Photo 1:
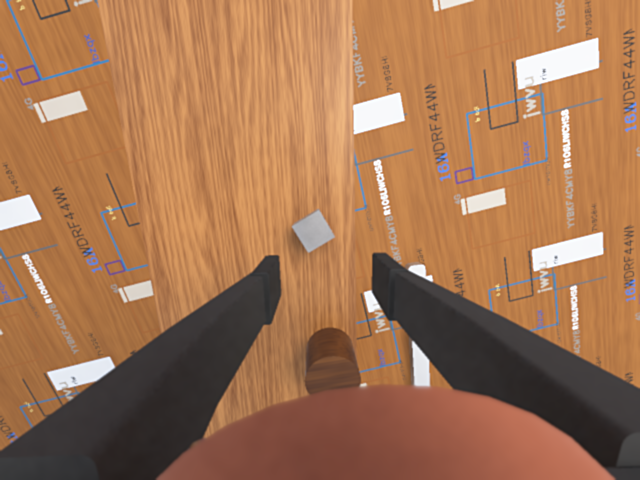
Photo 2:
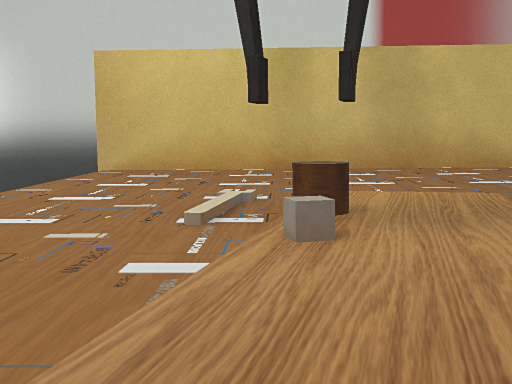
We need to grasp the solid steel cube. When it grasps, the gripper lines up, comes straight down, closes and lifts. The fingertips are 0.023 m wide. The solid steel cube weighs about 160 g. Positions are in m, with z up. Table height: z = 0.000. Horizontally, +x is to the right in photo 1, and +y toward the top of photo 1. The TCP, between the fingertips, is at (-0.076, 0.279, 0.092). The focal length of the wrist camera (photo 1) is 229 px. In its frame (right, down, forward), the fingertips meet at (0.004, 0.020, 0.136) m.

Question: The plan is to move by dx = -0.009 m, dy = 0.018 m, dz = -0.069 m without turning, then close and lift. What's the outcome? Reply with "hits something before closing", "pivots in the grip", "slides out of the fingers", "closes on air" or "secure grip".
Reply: secure grip

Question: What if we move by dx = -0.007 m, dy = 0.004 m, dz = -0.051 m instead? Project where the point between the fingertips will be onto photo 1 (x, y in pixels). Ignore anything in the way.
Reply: (314, 248)

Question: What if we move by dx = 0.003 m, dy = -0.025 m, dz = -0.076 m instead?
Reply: (325, 272)

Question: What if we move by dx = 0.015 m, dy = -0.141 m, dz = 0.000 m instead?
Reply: (346, 463)
